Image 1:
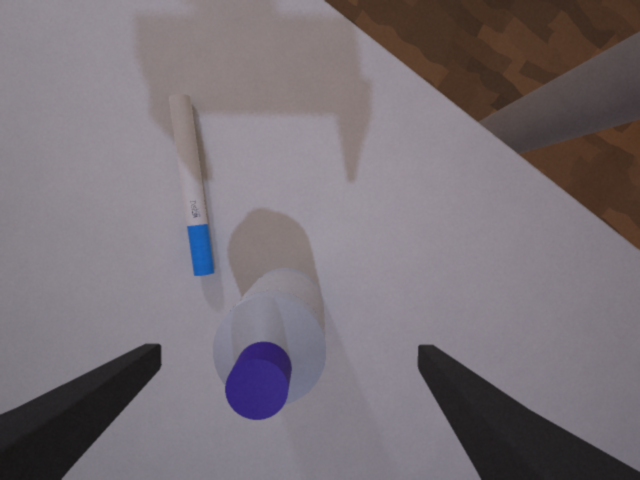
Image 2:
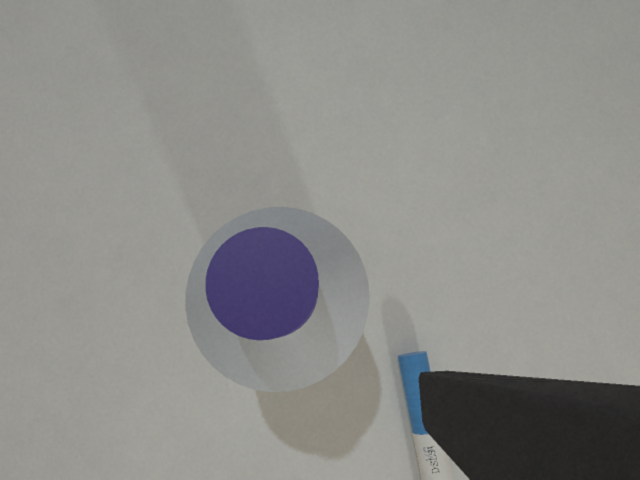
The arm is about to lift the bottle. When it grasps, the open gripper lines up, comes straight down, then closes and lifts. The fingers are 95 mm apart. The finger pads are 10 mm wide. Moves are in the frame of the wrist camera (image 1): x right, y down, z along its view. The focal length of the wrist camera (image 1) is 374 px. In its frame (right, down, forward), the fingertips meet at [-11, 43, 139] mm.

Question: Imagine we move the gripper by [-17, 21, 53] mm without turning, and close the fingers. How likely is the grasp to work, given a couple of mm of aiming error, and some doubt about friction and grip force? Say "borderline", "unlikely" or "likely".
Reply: likely

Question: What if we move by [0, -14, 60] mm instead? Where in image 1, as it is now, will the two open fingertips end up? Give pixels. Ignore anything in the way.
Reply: [209, 293] and [388, 294]

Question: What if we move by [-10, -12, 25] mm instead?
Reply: [163, 309] and [380, 310]

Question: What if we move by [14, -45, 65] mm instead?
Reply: [237, 235] and [411, 236]

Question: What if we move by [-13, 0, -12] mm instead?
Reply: [109, 366] and [390, 367]
